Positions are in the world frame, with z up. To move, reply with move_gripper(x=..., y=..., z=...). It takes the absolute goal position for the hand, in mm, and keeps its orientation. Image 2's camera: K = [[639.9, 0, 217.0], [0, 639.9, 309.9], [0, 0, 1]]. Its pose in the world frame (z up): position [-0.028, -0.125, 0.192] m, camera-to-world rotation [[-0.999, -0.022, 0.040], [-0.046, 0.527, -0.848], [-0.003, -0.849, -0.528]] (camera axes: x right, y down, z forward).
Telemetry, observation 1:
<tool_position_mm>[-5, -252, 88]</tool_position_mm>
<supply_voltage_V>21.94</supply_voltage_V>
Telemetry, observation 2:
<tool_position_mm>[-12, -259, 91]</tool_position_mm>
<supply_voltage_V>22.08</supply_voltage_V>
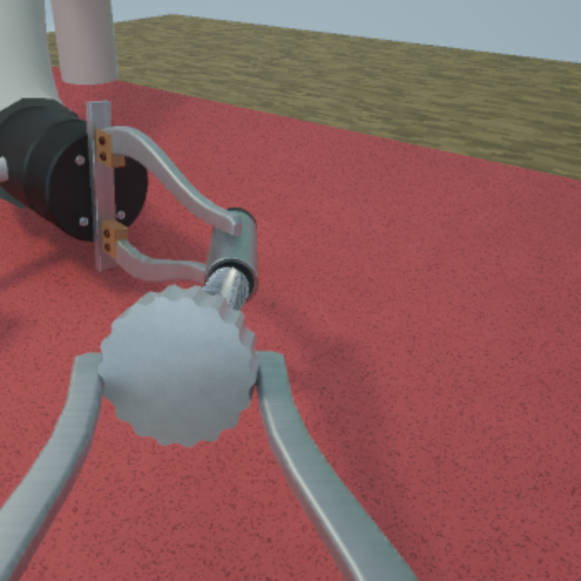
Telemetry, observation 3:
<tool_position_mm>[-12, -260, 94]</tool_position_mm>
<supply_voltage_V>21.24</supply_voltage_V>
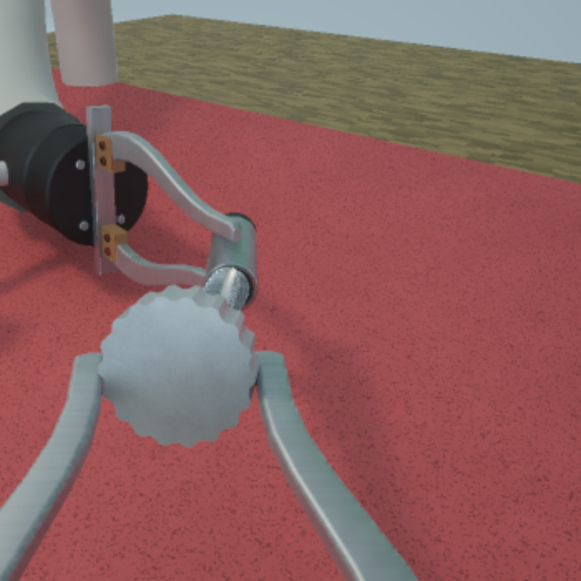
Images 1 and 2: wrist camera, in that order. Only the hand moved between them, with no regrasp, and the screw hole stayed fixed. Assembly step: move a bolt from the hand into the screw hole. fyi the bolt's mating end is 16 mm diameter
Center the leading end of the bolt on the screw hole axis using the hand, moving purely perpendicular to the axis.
move_gripper(x=-13, y=-260, z=92)
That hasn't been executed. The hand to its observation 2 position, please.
move_gripper(x=-12, y=-259, z=91)
